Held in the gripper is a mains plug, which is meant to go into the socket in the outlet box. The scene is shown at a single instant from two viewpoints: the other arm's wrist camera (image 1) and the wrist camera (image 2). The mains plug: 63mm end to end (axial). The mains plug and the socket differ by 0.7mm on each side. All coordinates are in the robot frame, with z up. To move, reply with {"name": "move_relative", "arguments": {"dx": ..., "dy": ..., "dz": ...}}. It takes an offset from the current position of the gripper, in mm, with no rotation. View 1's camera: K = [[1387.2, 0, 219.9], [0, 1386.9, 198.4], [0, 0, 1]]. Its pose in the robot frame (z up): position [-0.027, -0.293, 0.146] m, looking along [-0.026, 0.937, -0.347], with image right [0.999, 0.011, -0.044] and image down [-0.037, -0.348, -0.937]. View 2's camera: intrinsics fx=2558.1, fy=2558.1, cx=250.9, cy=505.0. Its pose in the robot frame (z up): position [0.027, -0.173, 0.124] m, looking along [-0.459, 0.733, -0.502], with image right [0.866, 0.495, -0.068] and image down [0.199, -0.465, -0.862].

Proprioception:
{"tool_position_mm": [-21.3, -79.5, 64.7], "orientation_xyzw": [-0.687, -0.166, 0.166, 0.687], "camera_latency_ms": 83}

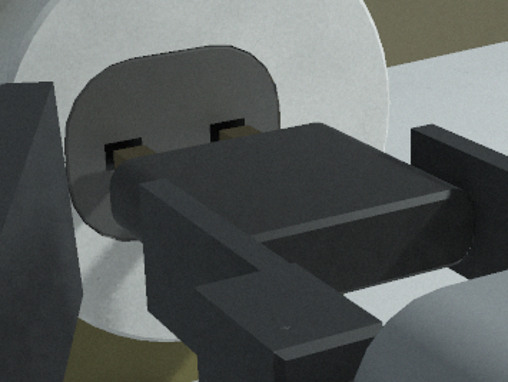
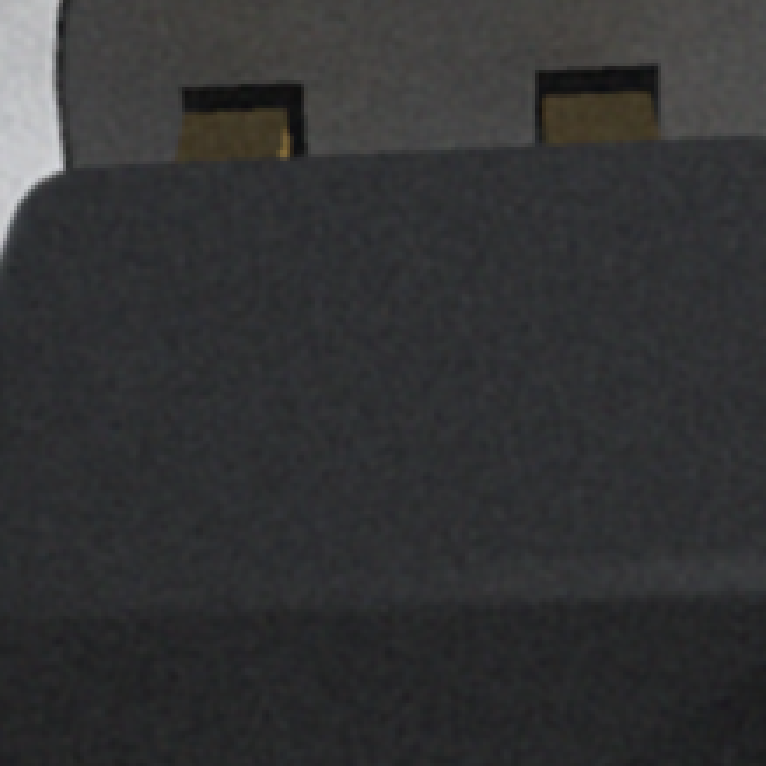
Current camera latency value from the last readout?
83 ms
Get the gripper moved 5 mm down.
{"name": "move_relative", "arguments": {"dx": 0.0, "dy": 0.0, "dz": -5.0}}
